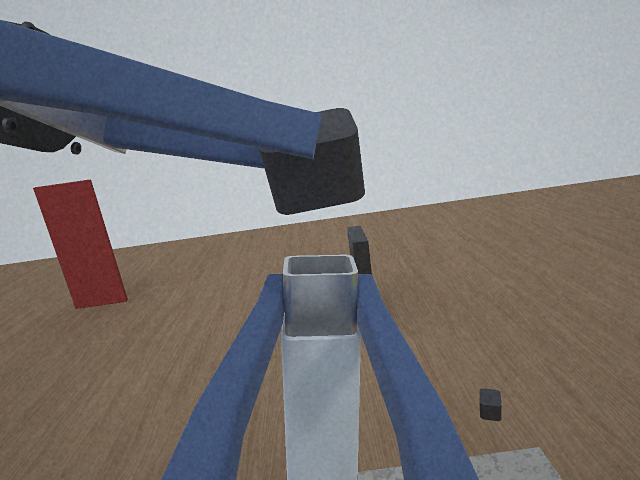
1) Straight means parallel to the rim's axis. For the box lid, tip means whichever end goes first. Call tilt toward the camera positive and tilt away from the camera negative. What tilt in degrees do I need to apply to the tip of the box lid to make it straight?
+21°
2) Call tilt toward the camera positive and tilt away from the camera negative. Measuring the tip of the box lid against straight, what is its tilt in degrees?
-21°
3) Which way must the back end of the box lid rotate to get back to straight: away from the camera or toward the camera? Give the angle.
Away from the camera, 21°
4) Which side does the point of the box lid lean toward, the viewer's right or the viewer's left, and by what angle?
The viewer's right, 9°
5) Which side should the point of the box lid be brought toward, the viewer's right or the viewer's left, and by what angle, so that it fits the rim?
The viewer's left, 9°
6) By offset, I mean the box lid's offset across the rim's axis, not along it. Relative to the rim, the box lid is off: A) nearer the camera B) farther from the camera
B
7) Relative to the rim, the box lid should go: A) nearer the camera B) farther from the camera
A
